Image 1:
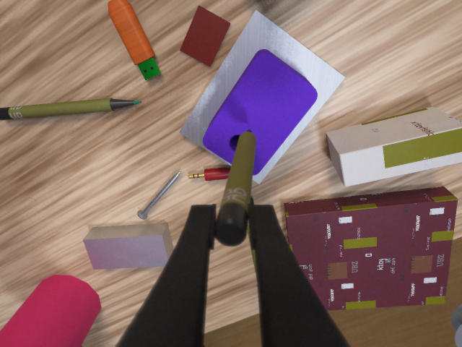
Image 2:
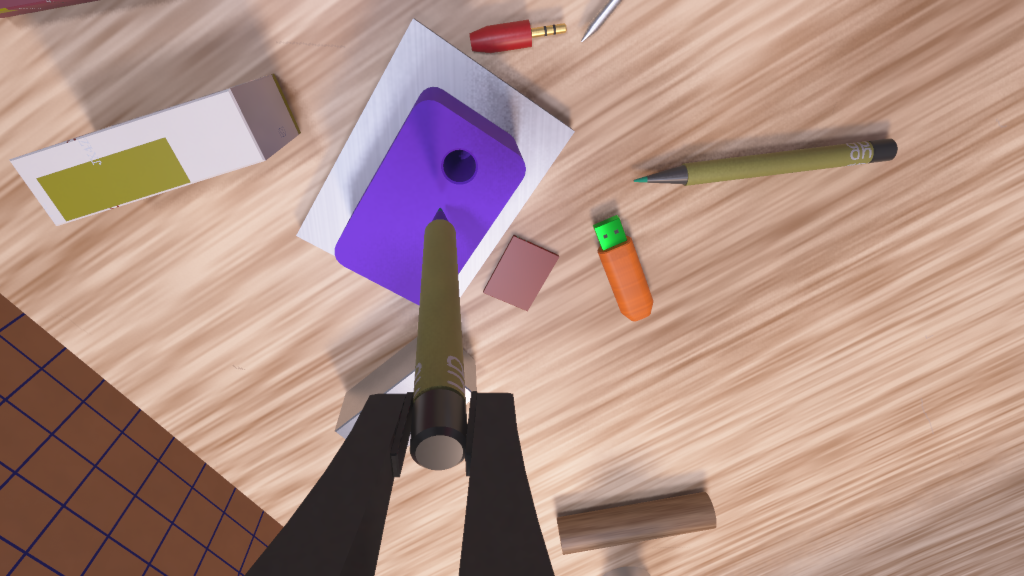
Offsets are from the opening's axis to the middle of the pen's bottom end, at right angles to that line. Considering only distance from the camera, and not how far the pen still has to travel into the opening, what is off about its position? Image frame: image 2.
It is too far from the camera

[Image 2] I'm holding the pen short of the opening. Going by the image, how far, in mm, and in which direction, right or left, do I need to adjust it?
5.9 mm, right

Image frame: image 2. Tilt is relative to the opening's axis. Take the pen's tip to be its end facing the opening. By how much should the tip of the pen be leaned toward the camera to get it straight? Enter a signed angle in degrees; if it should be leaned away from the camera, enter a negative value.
-1.5°

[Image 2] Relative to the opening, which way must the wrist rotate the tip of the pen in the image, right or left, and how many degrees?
Right, 1.7 degrees
